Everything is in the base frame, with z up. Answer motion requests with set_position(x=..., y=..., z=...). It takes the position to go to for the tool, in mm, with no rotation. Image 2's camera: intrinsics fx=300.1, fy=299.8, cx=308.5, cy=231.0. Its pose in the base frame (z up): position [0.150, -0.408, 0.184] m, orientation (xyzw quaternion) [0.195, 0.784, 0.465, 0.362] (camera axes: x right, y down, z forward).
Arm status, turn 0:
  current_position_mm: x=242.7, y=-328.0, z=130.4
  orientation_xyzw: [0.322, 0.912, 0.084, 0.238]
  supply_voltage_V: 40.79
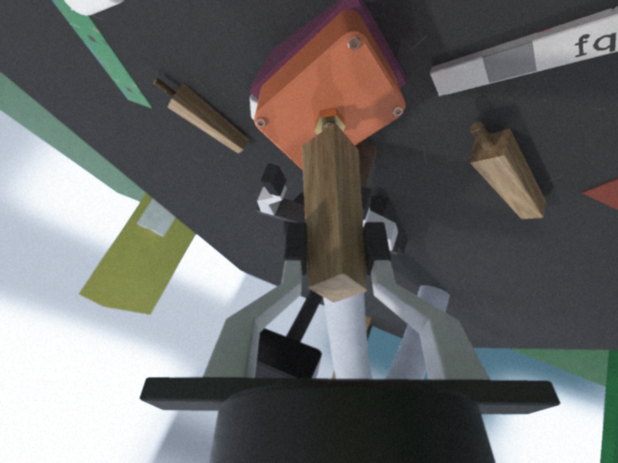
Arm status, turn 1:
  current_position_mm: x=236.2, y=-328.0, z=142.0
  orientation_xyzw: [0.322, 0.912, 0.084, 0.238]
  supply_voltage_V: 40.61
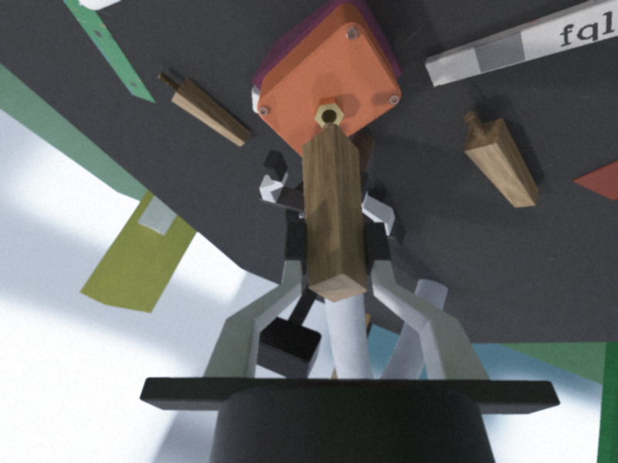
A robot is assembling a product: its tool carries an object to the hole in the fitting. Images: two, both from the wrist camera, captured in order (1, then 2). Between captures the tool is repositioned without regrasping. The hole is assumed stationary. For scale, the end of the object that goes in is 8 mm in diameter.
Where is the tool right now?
x=236.2, y=-328.0, z=142.0
